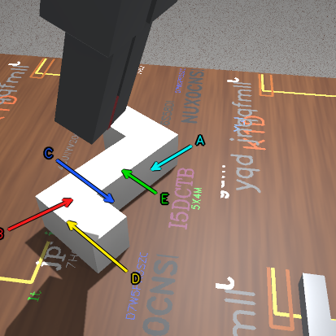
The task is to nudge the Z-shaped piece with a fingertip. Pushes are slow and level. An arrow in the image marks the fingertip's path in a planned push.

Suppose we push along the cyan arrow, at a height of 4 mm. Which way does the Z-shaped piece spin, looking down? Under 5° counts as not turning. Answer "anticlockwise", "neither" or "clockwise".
neither
